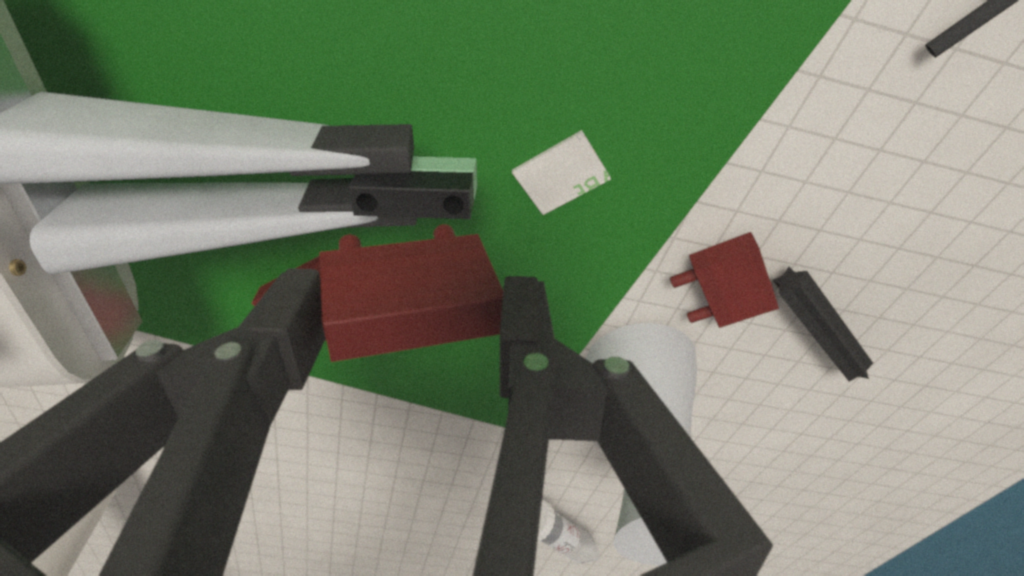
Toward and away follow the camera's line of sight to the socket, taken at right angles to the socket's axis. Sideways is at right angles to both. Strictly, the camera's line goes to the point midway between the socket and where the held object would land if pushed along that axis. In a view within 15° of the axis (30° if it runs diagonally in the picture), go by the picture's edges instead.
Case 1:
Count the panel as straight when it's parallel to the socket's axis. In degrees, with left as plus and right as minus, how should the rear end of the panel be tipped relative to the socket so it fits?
+18°

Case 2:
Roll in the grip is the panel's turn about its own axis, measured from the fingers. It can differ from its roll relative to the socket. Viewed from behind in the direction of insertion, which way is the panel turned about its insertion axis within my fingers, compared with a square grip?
Clockwise

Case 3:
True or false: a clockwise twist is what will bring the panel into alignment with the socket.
False

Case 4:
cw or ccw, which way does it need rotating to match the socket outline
ccw

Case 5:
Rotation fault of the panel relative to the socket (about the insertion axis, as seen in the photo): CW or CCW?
CW

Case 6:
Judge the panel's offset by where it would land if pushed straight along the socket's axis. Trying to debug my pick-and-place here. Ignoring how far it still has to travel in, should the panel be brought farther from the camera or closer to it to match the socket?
Closer

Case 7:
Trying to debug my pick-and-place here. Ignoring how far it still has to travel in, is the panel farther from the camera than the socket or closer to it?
Farther
